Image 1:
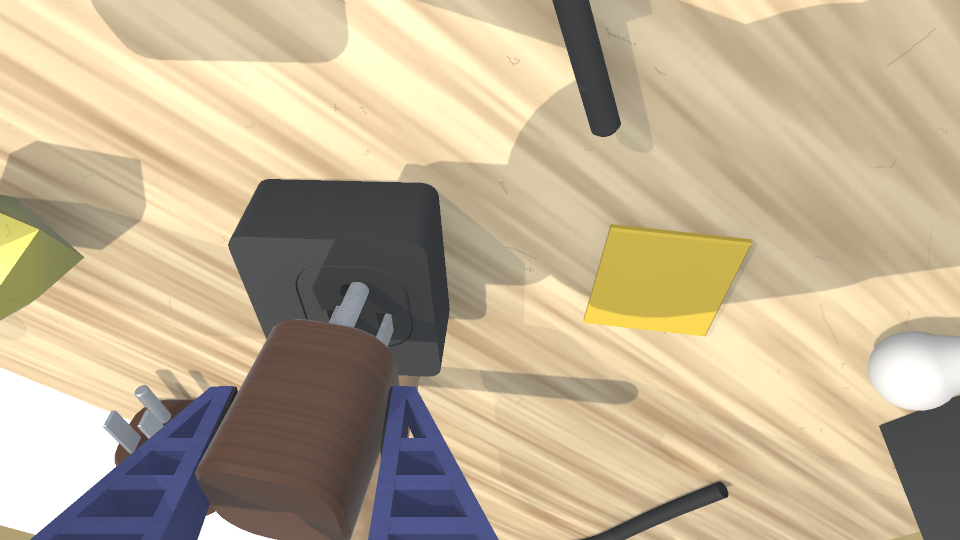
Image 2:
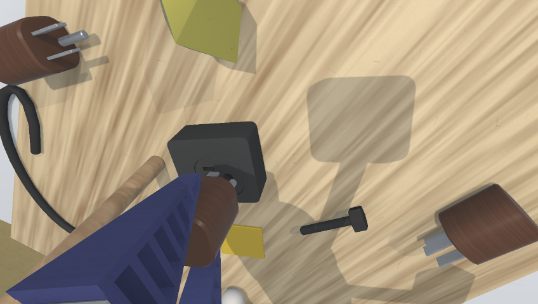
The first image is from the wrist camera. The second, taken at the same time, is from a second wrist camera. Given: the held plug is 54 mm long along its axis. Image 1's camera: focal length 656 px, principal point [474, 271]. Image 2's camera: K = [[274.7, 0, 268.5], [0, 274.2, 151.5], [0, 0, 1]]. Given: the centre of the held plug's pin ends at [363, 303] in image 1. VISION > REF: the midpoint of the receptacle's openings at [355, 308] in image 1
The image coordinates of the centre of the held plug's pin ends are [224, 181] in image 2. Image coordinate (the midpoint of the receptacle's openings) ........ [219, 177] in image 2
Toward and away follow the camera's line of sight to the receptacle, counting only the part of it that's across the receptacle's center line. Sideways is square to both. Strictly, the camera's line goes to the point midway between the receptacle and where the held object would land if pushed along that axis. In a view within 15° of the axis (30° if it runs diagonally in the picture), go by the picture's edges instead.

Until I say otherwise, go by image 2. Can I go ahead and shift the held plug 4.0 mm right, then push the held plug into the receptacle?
Not yet. That move goes the wrong way. Swing the held plug's tail end 4.0° right and 5.2° away from the camera, pivoting on its tip. Roll it 2.2° counterclockwise, as seen from its tail end. Move the held plug 4.0 mm left. Then slide it straight in.
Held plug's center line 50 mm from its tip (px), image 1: [281, 493]
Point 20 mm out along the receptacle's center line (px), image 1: [336, 373]
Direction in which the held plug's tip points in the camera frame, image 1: [0.20, -0.70, 0.68]
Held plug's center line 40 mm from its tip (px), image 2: [195, 223]
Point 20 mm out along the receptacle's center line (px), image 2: [206, 198]
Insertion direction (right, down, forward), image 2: [0.19, -0.51, 0.84]
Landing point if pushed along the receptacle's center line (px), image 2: [224, 180]
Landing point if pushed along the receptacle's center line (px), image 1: [364, 300]
